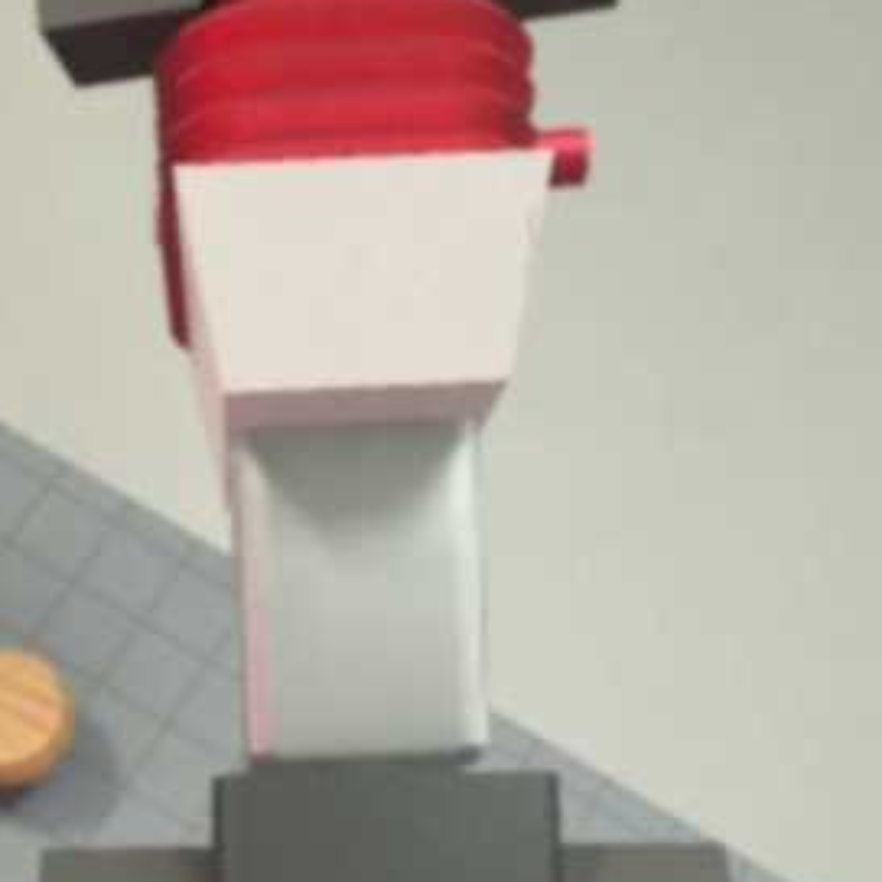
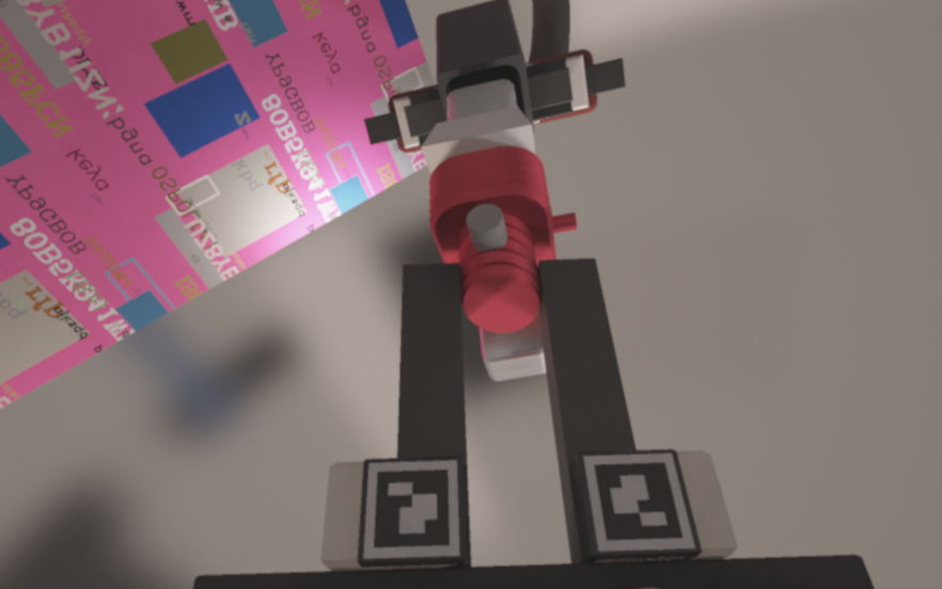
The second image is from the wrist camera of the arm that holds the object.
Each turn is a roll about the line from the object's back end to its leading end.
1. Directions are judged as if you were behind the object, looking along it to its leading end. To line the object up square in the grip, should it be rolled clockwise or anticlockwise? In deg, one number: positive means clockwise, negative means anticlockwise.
12

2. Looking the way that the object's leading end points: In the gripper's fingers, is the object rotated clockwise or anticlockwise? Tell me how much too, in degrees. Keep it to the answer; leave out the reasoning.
Anticlockwise, 12°
